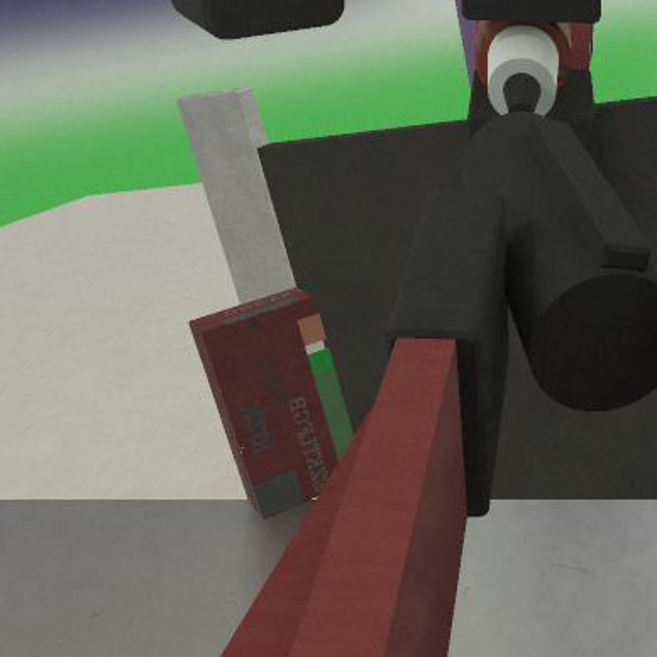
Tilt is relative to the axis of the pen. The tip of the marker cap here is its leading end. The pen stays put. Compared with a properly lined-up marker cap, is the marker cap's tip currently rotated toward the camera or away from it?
The tip is rotated 6° away from the camera.
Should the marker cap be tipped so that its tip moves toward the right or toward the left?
Its tip should move toward the right.
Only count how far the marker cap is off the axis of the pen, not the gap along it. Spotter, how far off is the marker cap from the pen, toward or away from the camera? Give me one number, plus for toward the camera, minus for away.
+3.5 mm
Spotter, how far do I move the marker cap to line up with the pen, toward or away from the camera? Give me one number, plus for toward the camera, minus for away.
-3.5 mm
